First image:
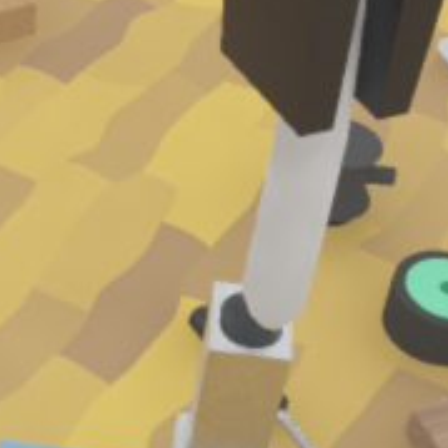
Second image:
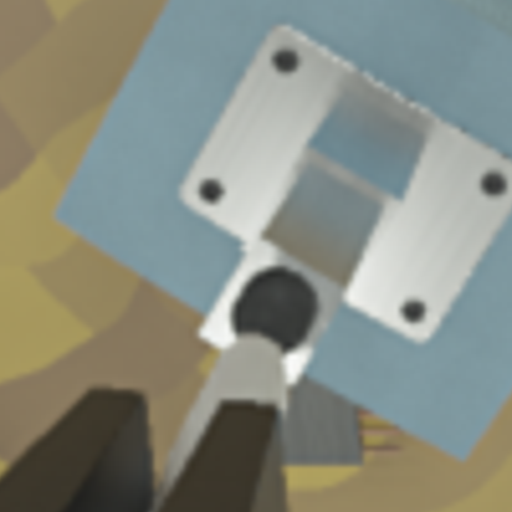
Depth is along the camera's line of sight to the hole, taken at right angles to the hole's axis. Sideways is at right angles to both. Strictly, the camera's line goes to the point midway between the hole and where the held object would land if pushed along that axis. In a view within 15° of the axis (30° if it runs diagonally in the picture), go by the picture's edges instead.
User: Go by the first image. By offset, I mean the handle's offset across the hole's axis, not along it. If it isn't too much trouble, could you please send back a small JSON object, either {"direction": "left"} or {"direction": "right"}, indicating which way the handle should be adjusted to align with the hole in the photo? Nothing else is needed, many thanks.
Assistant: {"direction": "left"}
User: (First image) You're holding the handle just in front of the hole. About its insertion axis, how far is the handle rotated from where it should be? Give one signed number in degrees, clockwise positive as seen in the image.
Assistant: -34.8°
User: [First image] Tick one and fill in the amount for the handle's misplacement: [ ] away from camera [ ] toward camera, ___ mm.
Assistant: Toward camera, 4.6 mm
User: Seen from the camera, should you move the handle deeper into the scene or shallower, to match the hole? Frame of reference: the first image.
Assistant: Deeper
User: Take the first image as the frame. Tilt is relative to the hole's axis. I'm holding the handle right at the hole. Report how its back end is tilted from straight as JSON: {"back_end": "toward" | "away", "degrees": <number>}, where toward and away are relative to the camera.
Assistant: {"back_end": "away", "degrees": 4.6}
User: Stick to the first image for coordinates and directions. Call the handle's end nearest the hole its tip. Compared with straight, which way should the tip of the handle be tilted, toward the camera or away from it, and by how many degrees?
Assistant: Away from the camera, 4.6°
